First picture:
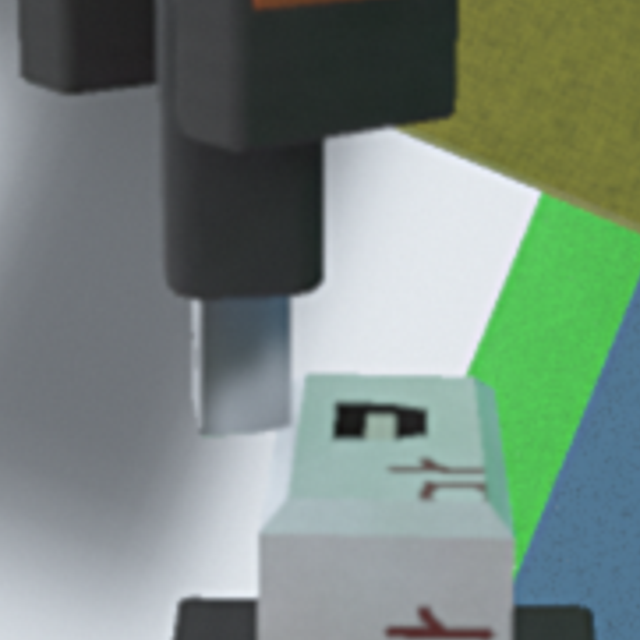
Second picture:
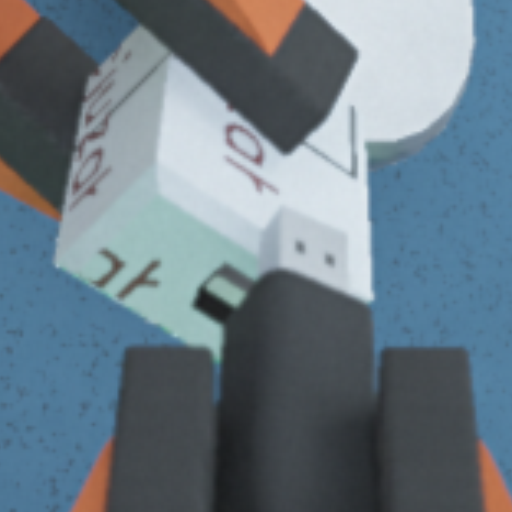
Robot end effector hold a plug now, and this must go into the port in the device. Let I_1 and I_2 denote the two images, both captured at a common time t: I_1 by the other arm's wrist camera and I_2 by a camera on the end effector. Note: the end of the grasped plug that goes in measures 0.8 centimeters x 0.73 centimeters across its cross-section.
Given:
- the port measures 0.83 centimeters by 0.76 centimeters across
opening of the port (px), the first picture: (380,421)
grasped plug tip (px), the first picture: (242,417)
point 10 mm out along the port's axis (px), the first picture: (382,303)
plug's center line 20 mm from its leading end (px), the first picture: (240,177)
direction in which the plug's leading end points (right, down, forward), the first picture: [-0.01, 0.96, 0.29]
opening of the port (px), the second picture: (232,300)
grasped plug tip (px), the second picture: (297,240)
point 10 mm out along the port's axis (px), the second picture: (229,367)
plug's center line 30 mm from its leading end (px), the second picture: (295,459)
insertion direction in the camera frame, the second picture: [-0.01, -0.54, 0.84]
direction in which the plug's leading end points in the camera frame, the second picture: [-0.01, -0.54, 0.84]
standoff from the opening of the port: 0.1 mm
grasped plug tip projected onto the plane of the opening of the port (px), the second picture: (297,239)
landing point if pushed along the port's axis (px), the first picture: (242,419)

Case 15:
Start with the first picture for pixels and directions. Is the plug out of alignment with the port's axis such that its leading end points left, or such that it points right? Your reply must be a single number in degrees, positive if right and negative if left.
0

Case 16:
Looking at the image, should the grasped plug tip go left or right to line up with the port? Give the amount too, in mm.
right, 11.2 mm

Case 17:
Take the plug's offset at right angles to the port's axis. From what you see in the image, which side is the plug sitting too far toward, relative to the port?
The left

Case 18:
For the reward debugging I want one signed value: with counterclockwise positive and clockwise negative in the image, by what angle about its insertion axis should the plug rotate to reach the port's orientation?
-10°

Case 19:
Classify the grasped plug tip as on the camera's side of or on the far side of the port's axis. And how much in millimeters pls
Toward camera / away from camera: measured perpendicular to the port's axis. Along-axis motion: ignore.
far side, 0.3 mm
